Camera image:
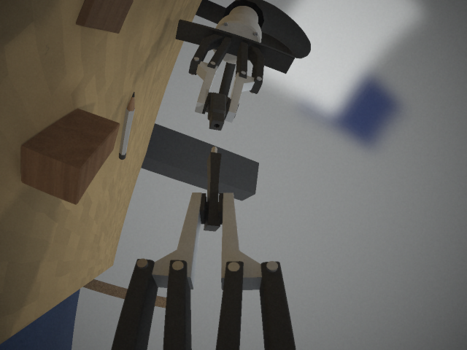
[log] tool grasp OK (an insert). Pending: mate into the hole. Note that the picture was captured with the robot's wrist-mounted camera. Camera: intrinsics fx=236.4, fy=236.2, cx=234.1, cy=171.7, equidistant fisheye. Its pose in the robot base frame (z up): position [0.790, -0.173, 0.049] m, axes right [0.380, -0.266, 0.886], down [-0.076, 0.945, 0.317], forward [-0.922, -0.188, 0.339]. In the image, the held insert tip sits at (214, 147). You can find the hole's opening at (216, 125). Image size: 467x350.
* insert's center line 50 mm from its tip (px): (211, 224)
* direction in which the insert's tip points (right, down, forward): [-0.01, -0.87, 0.49]
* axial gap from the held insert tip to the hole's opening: 21.6 mm
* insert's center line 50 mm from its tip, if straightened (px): (213, 223)
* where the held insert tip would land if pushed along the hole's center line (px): (214, 122)

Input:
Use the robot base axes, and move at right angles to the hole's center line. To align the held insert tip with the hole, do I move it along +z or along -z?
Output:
+z

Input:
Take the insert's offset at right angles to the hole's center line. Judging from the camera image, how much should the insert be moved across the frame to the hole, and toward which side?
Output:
1.2 mm toward the right

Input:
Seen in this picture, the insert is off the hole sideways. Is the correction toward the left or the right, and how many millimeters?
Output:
Toward the right, 1.2 mm

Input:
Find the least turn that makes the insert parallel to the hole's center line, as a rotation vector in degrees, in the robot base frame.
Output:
[1, 0, -2]

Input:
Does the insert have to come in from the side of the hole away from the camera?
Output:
No

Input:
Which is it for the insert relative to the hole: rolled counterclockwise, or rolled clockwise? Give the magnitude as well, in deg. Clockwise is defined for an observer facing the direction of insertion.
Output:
Unclear from this view: probably between 13.0 degrees clockwise and 51.0 degrees counterclockwise. A closer look or another angle would help.

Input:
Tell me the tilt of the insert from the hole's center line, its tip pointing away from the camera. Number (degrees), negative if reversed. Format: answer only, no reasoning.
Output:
-1.4

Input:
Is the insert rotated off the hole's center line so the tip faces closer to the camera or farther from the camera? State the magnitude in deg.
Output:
closer, 1.4 degrees

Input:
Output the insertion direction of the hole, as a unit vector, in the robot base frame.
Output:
[-0.42, -0.90, -0.13]
